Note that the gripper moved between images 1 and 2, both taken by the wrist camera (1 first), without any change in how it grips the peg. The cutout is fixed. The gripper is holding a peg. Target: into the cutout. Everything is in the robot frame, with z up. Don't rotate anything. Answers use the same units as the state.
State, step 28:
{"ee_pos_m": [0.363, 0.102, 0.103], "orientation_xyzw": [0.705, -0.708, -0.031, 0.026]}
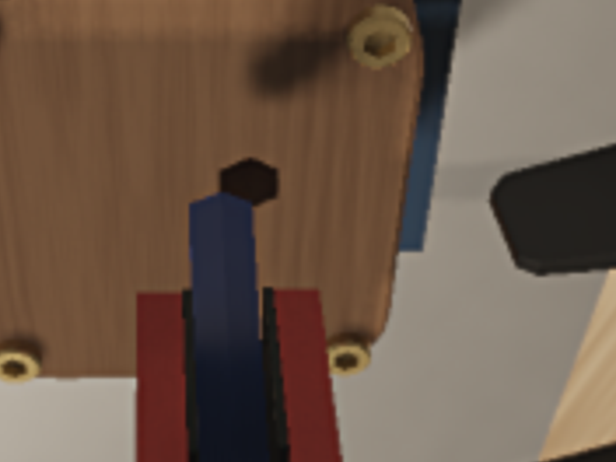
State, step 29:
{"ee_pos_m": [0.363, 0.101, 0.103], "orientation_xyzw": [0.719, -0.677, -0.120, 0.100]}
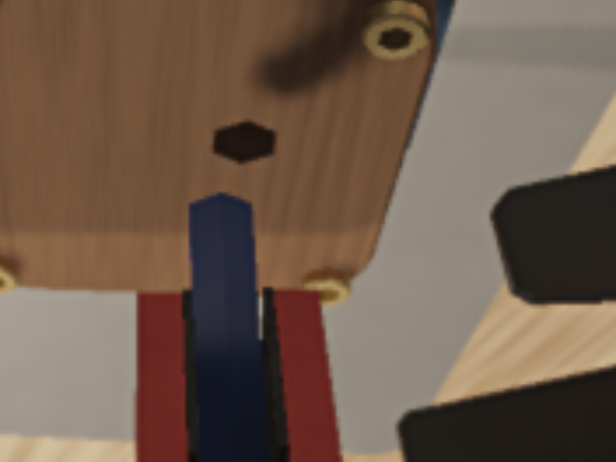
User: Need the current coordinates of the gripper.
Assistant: [0.363, 0.101, 0.103]

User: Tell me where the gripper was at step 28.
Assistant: [0.363, 0.102, 0.103]
